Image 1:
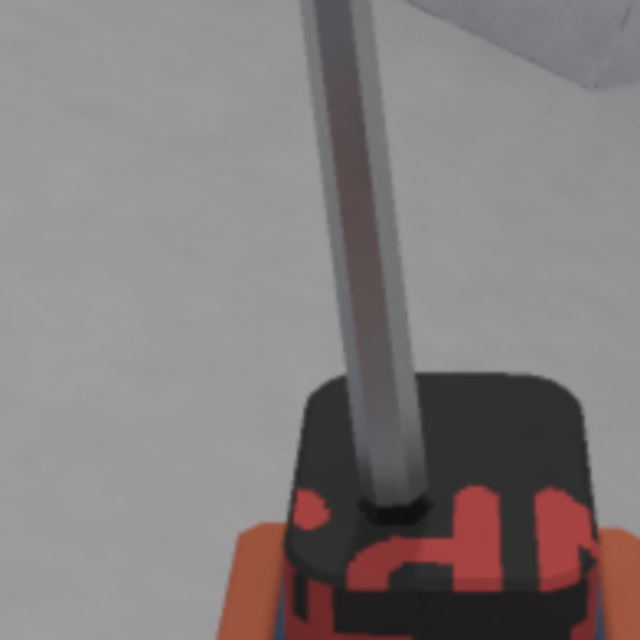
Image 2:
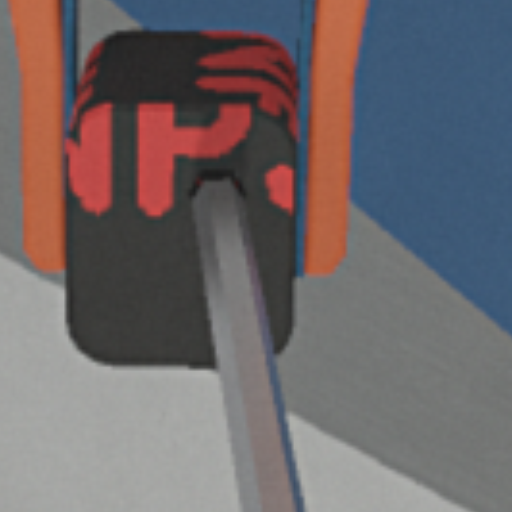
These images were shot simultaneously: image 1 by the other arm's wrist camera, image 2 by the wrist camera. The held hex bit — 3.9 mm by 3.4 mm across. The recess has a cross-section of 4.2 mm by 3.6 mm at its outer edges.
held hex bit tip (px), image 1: [395, 493]
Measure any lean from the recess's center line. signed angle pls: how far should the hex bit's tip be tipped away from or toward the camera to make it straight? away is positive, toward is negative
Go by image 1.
+5°
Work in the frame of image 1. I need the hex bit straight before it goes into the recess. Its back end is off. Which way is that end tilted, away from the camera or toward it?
Away from the camera.
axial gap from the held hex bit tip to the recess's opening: 0.7 mm
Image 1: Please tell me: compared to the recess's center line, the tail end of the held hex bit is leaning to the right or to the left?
left
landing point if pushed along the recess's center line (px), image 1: [395, 504]
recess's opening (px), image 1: [394, 504]
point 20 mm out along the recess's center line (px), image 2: [209, 321]
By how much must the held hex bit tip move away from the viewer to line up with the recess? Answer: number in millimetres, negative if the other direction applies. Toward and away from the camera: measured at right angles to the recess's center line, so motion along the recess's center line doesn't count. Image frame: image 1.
-0.1
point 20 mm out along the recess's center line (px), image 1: [397, 189]
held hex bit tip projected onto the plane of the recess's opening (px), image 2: [217, 193]
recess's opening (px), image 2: [217, 193]
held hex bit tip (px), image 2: [217, 197]
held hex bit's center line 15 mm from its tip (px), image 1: [365, 251]
